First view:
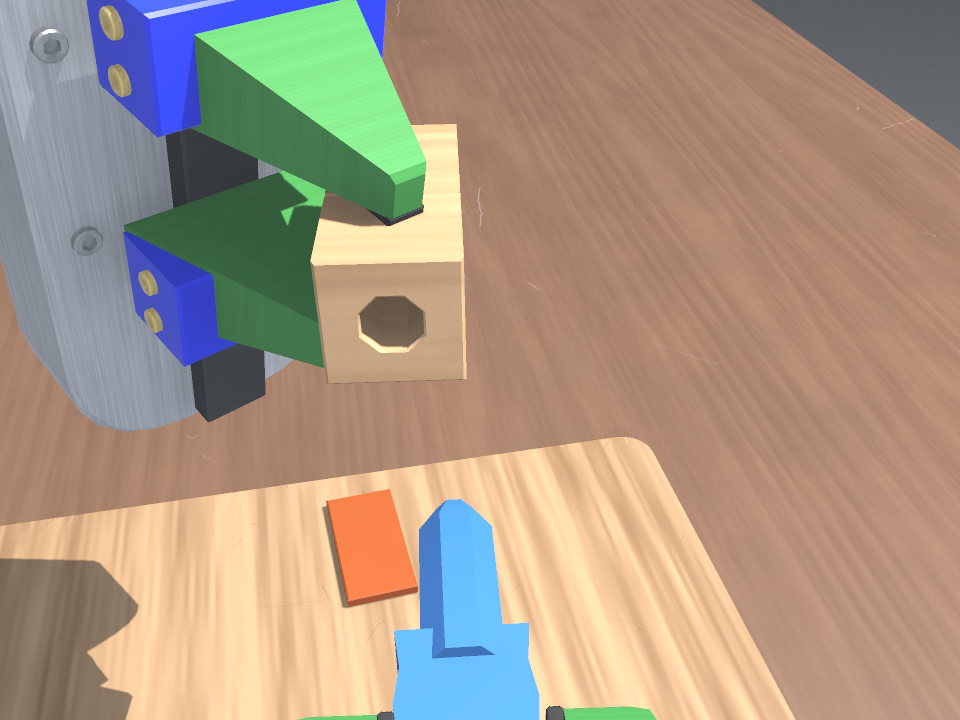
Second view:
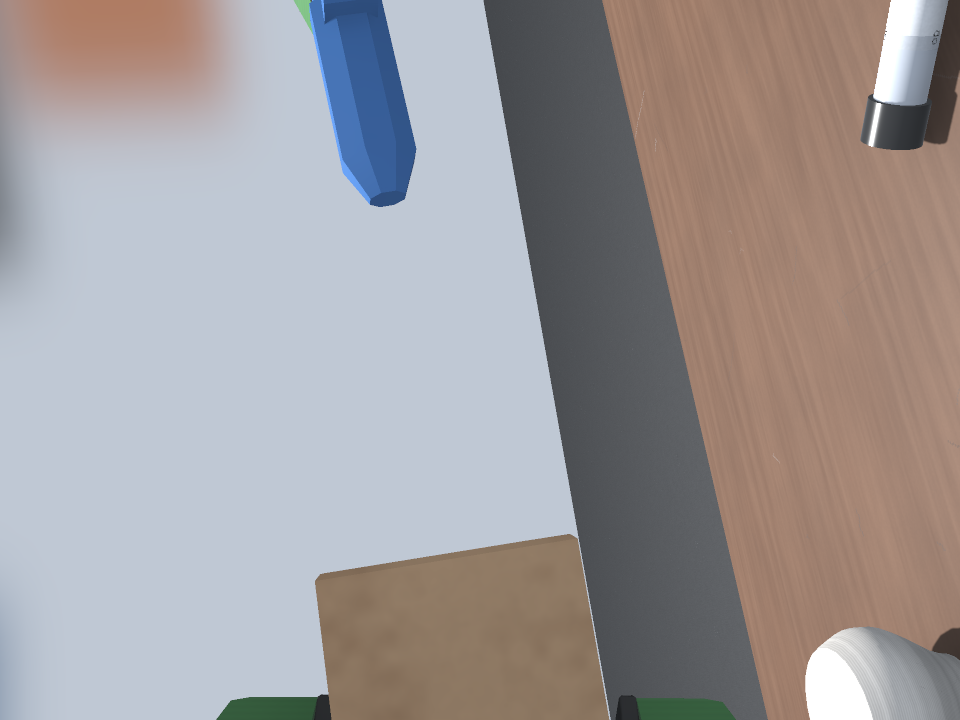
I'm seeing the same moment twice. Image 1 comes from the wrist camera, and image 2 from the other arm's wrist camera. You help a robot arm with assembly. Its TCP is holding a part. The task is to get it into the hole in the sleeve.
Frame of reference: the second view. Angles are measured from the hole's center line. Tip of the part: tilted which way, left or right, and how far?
4° to the right

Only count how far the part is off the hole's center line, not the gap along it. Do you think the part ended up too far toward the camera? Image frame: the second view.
No

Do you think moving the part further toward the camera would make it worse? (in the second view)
No

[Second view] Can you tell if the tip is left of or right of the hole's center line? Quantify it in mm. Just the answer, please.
Right, 0.4 mm

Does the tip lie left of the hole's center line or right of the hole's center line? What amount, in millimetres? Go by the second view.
Right, 0.4 mm

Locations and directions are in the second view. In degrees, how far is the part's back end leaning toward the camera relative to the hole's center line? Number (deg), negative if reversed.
-1
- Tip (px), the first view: (454, 512)
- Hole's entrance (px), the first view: (392, 324)
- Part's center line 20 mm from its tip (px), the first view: (464, 674)
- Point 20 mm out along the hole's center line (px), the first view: (385, 424)
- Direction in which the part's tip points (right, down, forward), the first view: [-0.06, -0.52, 0.85]
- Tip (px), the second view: (387, 199)
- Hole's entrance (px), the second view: (435, 555)
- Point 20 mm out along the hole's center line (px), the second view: (400, 312)
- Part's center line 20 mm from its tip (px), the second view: (345, 10)
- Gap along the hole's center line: 32.8 mm
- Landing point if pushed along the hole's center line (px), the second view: (440, 554)
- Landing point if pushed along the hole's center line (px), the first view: (449, 330)

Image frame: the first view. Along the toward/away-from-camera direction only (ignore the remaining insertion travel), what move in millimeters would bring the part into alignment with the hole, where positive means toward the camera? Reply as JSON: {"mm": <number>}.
{"mm": 0.6}

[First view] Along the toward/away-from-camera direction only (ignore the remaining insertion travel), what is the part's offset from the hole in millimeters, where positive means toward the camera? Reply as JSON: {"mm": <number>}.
{"mm": -0.6}
